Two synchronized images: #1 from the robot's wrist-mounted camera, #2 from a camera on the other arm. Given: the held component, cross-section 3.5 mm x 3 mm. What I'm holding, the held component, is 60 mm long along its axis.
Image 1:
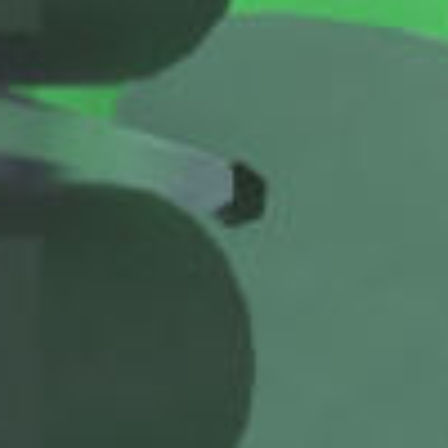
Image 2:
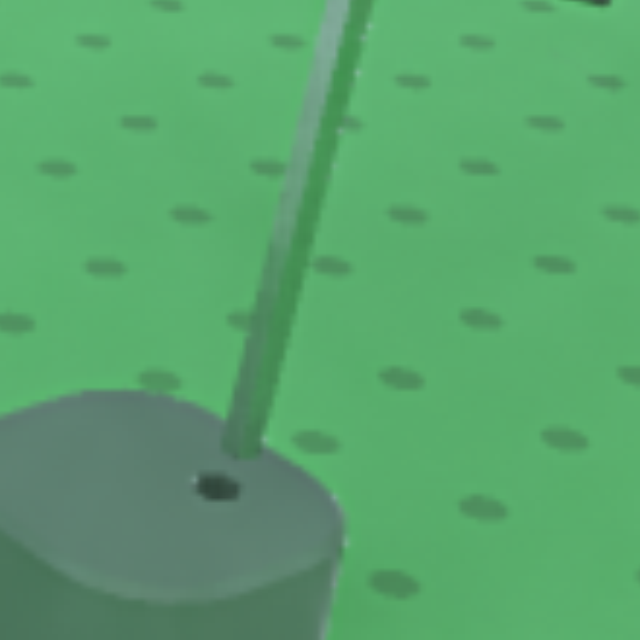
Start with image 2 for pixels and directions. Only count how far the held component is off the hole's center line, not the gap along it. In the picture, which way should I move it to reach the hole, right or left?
left
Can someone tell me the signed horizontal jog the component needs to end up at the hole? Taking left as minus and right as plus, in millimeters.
-1 mm
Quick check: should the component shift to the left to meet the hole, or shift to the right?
It should shift to the left.
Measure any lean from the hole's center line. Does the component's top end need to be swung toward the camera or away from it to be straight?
The top end needs to be swung away from the camera.
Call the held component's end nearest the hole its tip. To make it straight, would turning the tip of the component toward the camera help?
Yes
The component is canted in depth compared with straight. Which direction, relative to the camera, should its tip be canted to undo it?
Toward the camera
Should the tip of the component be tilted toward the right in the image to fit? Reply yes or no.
yes
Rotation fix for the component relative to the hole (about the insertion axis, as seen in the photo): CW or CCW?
CW
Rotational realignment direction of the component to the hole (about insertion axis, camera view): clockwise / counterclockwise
clockwise
